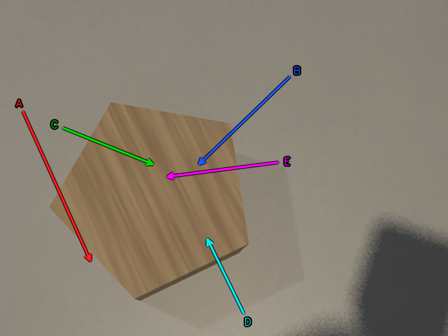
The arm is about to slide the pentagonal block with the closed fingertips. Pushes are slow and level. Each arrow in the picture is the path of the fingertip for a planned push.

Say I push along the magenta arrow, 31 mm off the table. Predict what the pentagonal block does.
It slides, and turns counterclockwise by about 10° (seen from above).
